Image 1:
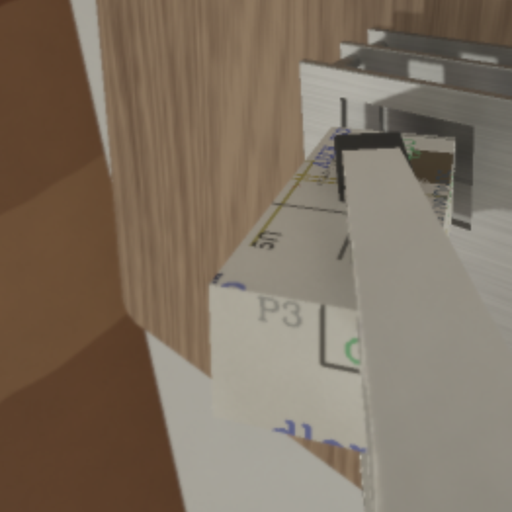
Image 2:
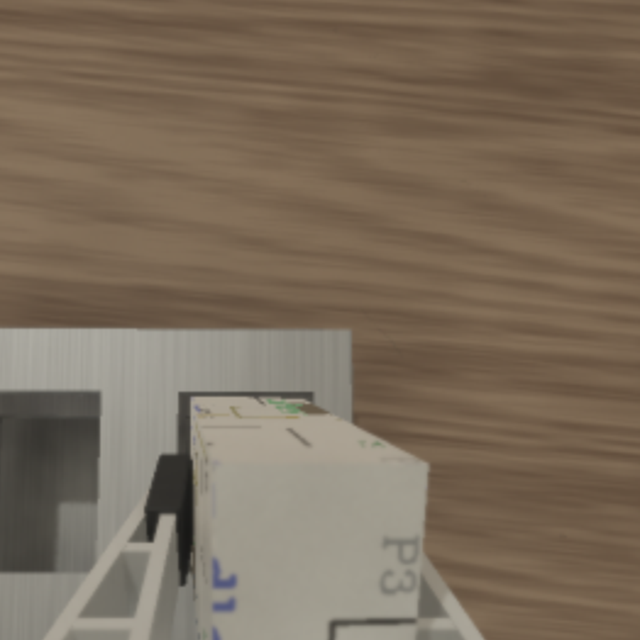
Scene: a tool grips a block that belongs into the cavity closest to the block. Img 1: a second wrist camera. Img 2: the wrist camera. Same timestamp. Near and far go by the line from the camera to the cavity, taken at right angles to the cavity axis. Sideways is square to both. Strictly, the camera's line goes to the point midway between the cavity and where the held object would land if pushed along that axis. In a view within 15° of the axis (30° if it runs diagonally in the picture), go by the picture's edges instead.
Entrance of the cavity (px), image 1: (402, 161)
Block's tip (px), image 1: (390, 172)
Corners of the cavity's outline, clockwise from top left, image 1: (340, 97), (474, 126), (471, 230), (343, 189)
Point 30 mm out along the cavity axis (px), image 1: (343, 211)
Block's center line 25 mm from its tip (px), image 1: (374, 213)
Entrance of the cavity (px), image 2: (245, 481)
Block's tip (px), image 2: (244, 476)
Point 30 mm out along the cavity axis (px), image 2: (244, 454)
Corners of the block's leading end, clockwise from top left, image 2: (190, 396), (301, 398), (295, 551), (189, 552)
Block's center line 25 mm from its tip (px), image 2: (258, 503)
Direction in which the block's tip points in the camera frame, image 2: [-0.13, -0.23, 0.97]
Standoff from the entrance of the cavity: 7.2 mm
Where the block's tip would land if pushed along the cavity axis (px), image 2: (245, 481)
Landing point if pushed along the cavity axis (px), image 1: (403, 161)

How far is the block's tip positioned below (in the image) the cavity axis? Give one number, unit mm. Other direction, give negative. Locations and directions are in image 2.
0.1

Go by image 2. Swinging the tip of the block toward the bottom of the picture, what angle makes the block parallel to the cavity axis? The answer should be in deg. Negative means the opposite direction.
21

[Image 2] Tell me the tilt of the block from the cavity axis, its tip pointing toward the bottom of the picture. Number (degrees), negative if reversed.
-21

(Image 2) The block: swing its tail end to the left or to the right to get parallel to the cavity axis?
Left

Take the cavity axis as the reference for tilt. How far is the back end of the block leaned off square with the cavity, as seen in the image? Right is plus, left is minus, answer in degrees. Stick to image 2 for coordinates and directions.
6°

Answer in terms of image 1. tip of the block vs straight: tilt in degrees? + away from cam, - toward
+19°

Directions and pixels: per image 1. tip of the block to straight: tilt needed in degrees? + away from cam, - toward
-19°
